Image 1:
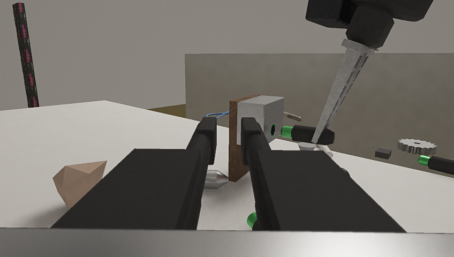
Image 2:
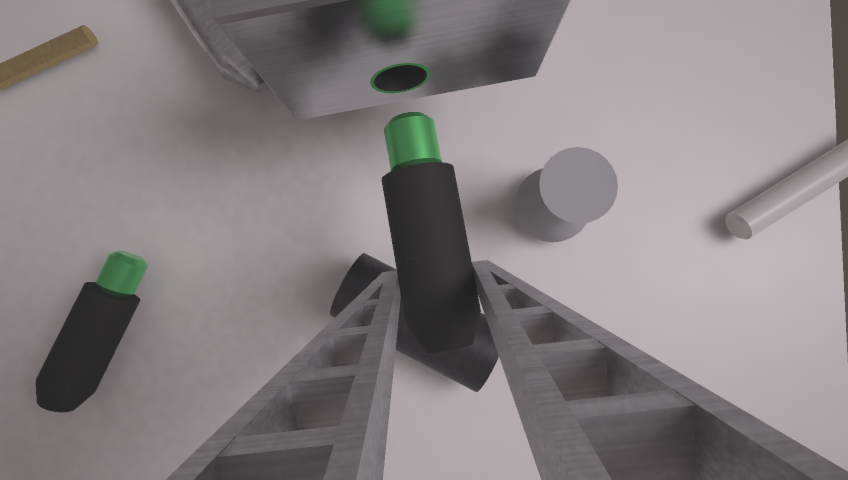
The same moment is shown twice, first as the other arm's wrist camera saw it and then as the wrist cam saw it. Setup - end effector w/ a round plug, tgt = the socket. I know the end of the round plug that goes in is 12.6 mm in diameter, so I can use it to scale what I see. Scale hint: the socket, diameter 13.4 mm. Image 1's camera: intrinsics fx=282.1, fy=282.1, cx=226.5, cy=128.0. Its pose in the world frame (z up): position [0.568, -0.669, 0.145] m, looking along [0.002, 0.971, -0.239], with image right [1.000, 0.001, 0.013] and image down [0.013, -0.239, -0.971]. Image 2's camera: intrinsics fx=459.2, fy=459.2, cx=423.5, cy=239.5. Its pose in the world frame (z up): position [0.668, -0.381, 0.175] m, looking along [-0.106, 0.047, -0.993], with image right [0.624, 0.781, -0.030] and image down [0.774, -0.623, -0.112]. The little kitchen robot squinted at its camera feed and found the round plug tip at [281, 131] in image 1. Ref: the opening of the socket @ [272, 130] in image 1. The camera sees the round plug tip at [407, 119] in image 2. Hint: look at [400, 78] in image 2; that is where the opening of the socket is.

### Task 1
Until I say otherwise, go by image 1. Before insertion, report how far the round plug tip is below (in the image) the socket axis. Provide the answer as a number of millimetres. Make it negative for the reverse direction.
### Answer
-0.1
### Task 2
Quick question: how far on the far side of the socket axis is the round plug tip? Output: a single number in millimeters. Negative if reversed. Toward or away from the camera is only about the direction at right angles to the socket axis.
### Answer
0.0
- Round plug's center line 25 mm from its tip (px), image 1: [304, 134]
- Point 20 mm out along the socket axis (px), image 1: [290, 132]
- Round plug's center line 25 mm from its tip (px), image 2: [425, 218]
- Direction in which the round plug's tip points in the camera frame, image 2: [-0.17, -0.98, 0.12]
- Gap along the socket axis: 10.7 mm
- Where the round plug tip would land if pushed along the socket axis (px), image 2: [400, 78]
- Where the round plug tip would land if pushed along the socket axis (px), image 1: [272, 129]
